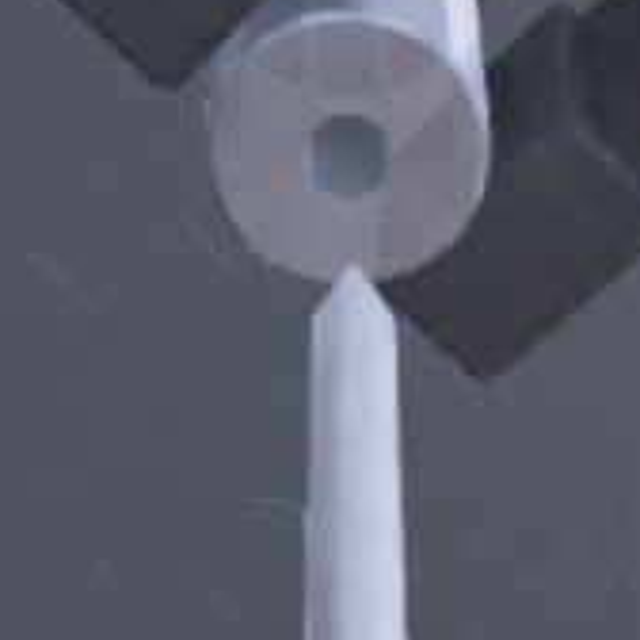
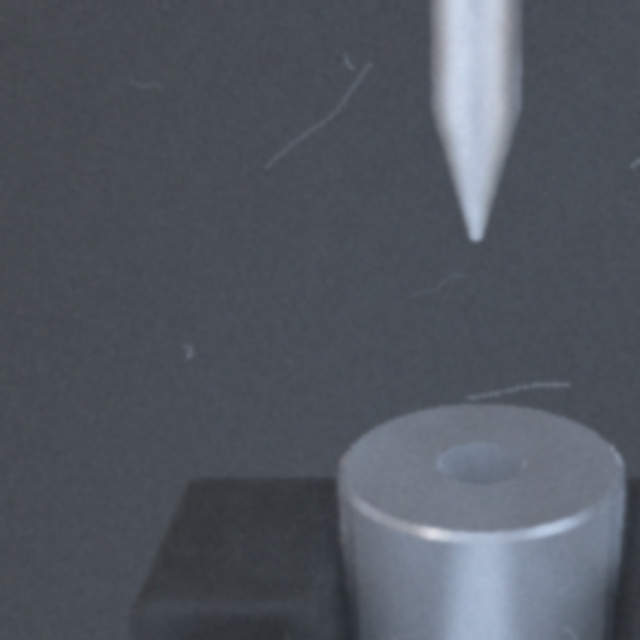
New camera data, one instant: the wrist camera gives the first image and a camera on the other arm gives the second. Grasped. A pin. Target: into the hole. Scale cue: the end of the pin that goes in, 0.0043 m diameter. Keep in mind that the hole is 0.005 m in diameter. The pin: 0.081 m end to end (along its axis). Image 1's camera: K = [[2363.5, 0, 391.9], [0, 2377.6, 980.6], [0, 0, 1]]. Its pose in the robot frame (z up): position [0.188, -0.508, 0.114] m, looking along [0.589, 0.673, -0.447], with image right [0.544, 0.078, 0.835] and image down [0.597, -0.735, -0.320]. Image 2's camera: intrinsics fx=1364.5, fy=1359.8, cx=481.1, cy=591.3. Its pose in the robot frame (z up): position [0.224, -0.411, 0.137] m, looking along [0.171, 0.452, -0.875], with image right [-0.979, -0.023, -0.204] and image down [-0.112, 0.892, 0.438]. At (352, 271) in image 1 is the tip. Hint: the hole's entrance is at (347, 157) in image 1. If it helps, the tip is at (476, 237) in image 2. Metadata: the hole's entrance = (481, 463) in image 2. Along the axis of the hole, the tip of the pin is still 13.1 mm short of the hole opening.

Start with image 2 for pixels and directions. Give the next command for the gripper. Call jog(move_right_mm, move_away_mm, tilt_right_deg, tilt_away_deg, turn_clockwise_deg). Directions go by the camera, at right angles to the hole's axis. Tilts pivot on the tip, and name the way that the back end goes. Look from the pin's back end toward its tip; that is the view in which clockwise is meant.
jog(0.3, 0.0, 0, 0, 0)

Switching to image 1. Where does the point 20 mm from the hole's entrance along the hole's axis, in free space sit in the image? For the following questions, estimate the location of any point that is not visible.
(349, 332)

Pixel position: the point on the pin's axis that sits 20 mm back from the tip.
(353, 475)

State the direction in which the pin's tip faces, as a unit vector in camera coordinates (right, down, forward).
[-0.02, -0.69, 0.72]

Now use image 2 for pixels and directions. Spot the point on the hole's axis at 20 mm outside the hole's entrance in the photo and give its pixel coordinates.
(481, 100)

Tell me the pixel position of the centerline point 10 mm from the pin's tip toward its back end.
(476, 32)

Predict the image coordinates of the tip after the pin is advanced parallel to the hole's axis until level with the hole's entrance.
(476, 463)

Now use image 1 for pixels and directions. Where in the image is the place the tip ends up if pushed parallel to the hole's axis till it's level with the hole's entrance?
(351, 160)
